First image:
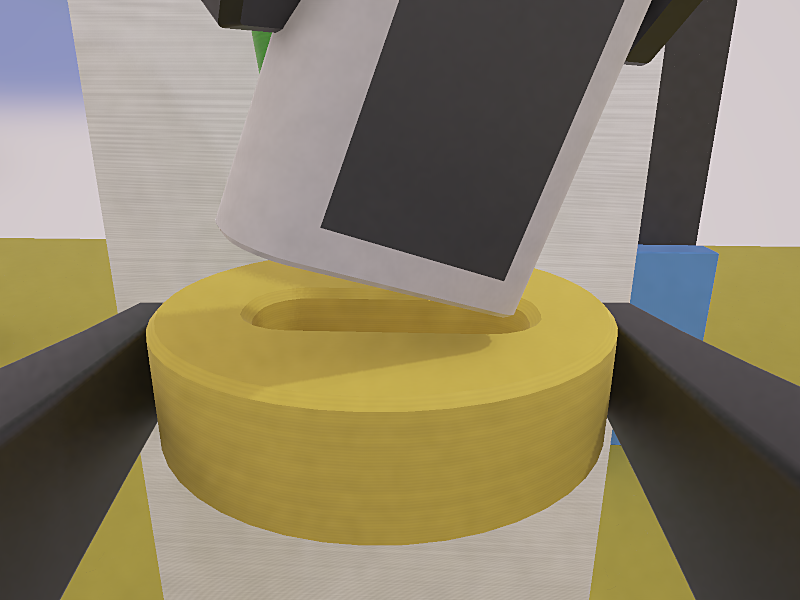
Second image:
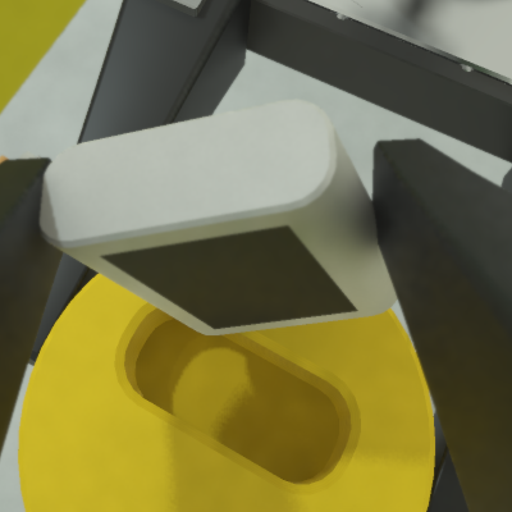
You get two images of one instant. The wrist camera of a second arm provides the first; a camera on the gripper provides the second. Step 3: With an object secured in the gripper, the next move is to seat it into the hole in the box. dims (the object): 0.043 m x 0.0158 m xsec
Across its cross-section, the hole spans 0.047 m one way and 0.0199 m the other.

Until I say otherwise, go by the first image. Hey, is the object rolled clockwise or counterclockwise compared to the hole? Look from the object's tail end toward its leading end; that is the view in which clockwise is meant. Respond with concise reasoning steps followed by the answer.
Across its leading end, its midline runs from [223, 234] to [493, 303]
Matched to the hole, that would run from [228, 217] to [524, 329]
So it's rolled about 31° counterclockwise
So: counterclockwise

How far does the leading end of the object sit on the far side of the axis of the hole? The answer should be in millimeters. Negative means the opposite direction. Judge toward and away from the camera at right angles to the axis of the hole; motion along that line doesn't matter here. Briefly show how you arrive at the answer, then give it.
Leading end at [378, 274], hole at [390, 308]
Gap along the axis ≈ 11.5 mm
Pushed straight in, it lands at [379, 355]
Its miss has a component of 46.6 px closer to the camera
Scale that way ≈ 2.29 px/mm
Offset = 46.6 / 2.29 = 20.3 mm
So: -20.3

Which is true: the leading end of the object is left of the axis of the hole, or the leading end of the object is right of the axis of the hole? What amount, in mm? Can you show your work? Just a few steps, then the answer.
Leading end at [378, 274], hole at [390, 308]
Gap along the axis ≈ 11.5 mm
Pushed straight in, it lands at [379, 355]
Its miss has a component of 11.6 px left
Scale that way ≈ 6.47 px/mm
Offset = 11.6 / 6.47 = 1.8 mm
So: 1.8 mm left

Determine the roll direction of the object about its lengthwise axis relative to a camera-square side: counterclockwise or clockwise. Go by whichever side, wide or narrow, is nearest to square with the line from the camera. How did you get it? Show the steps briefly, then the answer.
Across its leading end, its midline runs from [223, 234] to [493, 303]
Square to the camera, that would run from [228, 217] to [525, 329]
So it's rolled about 31° counterclockwise
So: counterclockwise

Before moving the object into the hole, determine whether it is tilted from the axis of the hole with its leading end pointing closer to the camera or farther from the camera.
closer

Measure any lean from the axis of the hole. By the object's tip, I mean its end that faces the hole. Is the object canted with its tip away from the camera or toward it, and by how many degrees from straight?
Tip toward the camera, 4°

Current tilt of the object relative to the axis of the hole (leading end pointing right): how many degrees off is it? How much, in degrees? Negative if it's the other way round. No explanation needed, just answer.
-21

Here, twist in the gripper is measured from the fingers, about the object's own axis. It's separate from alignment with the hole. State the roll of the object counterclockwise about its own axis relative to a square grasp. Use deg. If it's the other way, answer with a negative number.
-1

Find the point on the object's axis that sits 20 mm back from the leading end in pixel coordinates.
[434, 125]

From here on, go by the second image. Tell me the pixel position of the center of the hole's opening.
[236, 389]

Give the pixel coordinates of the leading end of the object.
[289, 285]

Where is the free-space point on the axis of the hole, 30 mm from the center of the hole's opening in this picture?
[236, 372]

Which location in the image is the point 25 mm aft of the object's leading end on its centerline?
[246, 241]

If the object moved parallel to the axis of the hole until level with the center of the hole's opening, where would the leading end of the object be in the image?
[285, 297]

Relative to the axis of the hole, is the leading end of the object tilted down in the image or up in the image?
down

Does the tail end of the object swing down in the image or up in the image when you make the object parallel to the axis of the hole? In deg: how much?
5° down
